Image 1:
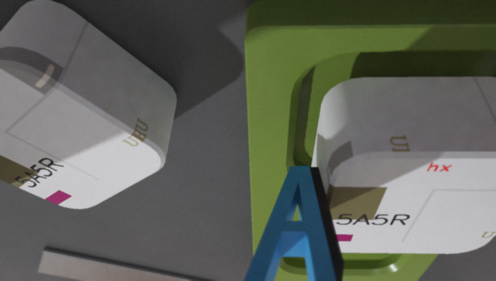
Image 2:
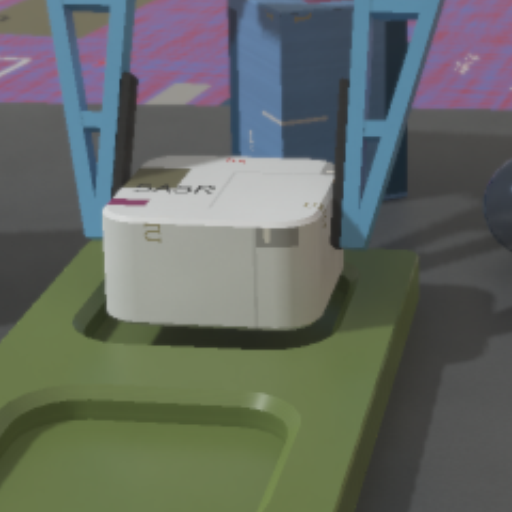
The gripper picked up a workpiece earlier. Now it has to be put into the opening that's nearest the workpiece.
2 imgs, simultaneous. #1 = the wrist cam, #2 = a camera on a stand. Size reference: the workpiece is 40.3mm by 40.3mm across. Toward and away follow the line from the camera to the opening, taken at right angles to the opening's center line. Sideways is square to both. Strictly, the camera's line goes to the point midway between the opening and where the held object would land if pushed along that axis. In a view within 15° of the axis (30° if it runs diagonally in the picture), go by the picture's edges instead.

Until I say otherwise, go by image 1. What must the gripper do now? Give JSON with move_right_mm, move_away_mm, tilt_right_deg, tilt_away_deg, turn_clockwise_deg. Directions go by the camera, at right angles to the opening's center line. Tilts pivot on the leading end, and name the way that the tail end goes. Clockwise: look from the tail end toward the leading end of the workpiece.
{"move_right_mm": -1.5, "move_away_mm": -0.7, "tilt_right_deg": 0, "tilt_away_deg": 0, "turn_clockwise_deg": 0}
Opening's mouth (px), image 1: (391, 133)
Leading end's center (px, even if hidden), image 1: (399, 137)
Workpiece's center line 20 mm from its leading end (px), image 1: (419, 211)
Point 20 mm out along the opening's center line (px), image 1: (410, 205)
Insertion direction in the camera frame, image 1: [0.02, -0.77, 0.63]
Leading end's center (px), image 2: (229, 289)
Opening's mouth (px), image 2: (221, 296)
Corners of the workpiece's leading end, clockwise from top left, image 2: (156, 251), (344, 258), (311, 332), (102, 323)
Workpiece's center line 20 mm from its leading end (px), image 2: (226, 189)
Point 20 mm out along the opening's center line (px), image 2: (218, 196)
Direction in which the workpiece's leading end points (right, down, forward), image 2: [0.00, 0.96, 0.26]
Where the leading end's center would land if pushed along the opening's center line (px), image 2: (229, 296)
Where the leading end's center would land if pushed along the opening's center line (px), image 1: (397, 133)
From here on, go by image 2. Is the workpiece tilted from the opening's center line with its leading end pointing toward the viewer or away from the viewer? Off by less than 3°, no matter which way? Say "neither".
neither
